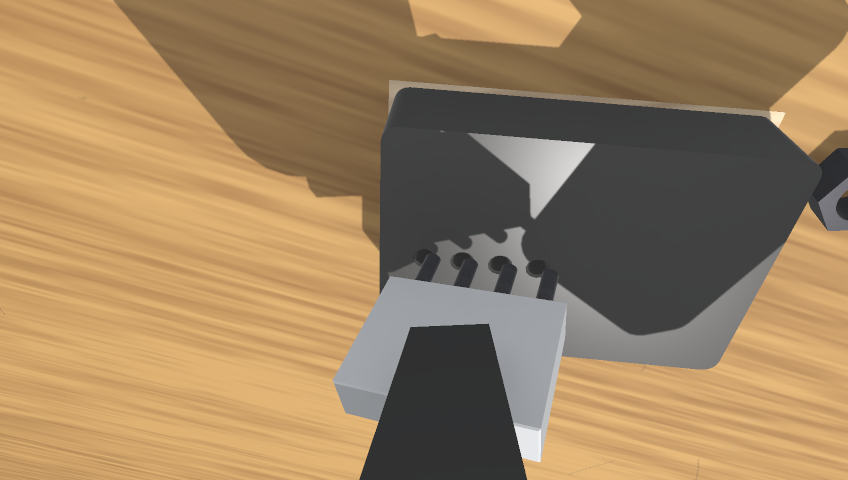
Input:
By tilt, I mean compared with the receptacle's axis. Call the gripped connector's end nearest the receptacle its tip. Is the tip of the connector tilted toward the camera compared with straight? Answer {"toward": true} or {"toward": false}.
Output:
{"toward": true}
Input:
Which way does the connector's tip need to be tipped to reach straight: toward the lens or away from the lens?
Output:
Away from the lens, by 5°.
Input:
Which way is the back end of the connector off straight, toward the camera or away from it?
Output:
Away from the camera, by 5°.
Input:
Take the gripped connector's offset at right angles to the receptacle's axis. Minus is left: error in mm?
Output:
2 mm
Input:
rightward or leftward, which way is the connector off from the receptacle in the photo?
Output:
rightward
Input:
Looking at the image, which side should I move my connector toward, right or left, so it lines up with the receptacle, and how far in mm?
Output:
Left, 2 mm
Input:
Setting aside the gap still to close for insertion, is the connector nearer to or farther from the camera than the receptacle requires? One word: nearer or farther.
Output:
nearer
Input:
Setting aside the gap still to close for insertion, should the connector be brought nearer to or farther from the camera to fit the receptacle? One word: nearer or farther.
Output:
farther
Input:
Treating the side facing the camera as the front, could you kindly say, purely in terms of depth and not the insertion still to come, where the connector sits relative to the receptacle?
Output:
In front of it
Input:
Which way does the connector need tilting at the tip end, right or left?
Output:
Left
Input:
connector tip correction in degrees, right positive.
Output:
-15
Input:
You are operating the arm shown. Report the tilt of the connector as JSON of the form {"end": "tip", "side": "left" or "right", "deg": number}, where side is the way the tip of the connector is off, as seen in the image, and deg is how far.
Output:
{"end": "tip", "side": "right", "deg": 15}
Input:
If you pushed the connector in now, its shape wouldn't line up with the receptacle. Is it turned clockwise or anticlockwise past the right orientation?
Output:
It's turned anticlockwise past it.
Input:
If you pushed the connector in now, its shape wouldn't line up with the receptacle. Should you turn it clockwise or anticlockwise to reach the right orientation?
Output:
Turn it clockwise.
